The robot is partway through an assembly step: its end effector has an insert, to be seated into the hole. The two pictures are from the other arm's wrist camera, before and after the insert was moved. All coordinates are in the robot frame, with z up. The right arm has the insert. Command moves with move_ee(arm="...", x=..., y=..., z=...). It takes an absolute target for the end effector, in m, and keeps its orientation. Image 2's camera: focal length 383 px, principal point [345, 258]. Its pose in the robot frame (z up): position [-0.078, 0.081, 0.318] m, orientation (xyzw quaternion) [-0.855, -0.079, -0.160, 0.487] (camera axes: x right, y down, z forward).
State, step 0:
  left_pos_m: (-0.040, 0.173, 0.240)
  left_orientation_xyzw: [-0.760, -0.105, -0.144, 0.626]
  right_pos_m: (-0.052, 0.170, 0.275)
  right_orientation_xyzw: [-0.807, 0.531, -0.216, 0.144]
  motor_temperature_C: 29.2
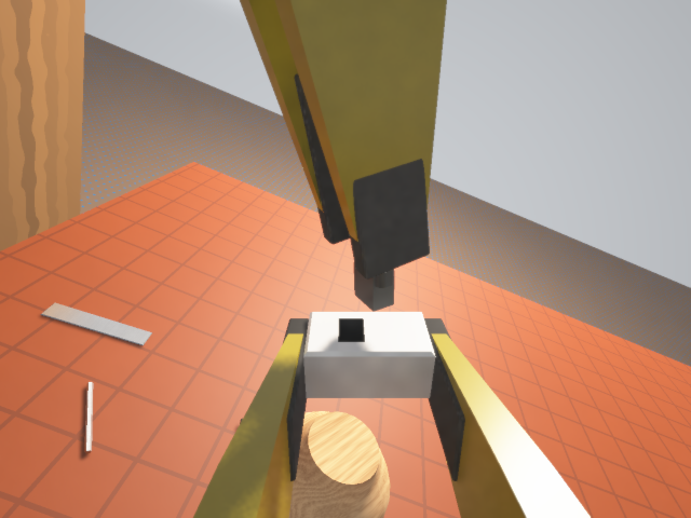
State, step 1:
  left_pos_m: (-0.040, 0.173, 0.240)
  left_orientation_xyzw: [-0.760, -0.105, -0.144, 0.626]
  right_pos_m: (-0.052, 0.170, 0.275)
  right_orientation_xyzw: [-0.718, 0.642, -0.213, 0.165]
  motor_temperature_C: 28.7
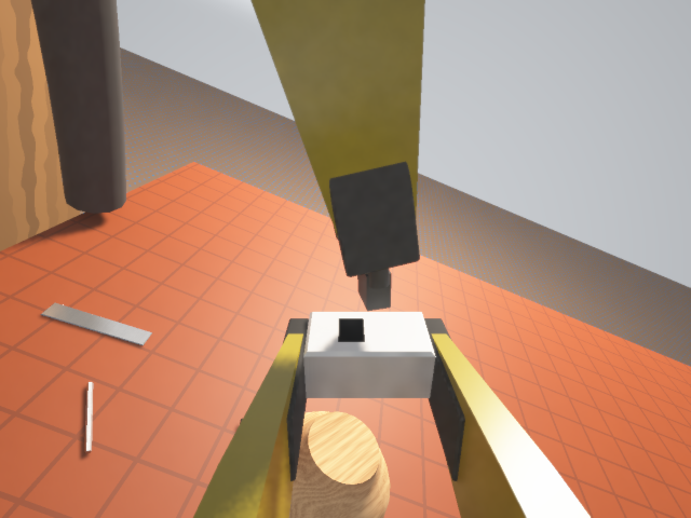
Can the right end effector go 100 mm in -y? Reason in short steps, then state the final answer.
Now at (-0.052, 0.170, 0.275)
Move by (0.000, -0.100, 0.000)
x: -0.052 + 0.000 = -0.052
y: 0.170 - 0.100 = 0.070
z: 0.275 + 0.000 = 0.275
Answer: move_ee(arm="right", x=-0.052, y=0.070, z=0.275)
